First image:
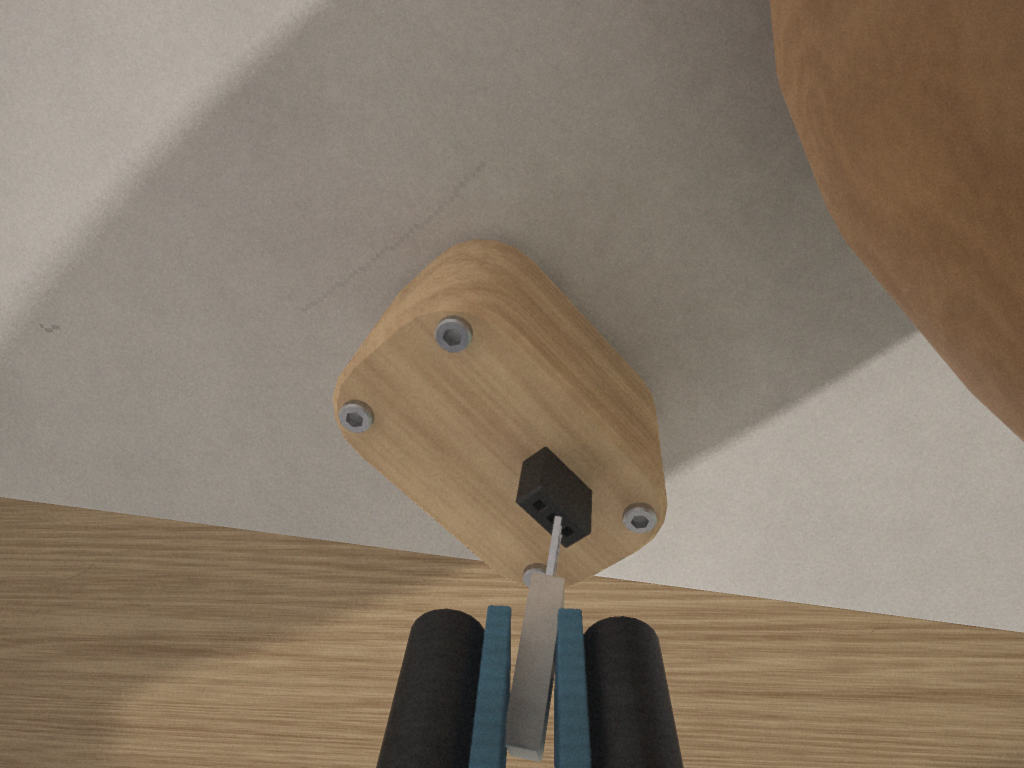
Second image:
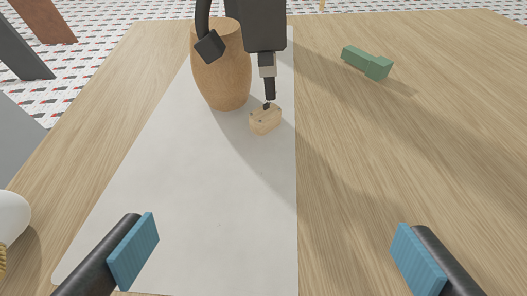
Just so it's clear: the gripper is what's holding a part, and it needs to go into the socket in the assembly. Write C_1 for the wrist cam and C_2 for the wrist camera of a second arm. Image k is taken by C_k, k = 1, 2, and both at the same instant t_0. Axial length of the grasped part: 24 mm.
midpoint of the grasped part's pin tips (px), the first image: (558, 527)
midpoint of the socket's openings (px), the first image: (553, 519)
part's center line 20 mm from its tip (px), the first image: (529, 711)
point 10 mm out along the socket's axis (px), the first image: (547, 582)
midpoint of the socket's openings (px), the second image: (266, 103)
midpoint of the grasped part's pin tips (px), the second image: (266, 102)
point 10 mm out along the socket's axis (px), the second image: (266, 97)
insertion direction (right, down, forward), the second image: [0.00, 0.63, 0.77]
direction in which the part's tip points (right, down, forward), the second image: [-0.42, 0.51, 0.75]
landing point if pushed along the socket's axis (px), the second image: (266, 103)
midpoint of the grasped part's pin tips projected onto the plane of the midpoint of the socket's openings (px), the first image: (559, 518)

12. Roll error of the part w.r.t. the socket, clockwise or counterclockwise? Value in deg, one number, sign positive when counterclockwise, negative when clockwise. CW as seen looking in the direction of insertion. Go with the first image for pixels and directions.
-43.5

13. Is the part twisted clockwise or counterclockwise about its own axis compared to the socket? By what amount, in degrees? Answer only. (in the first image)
clockwise, 43.5°

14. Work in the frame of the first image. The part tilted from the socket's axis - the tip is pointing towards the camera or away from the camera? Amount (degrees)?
towards, 25.2°

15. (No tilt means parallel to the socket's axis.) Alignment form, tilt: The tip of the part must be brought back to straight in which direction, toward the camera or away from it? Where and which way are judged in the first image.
The tip must be brought back 25.2° away from the camera.

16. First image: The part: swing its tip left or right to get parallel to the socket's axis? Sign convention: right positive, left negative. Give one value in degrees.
-3.4

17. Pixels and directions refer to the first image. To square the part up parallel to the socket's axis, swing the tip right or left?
left

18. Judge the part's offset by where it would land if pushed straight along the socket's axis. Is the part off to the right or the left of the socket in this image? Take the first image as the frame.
The right

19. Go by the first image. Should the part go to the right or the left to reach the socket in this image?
The left

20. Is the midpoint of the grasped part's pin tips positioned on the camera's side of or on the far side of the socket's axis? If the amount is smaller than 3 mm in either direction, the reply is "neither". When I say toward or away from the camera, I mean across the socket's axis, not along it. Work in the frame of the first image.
neither
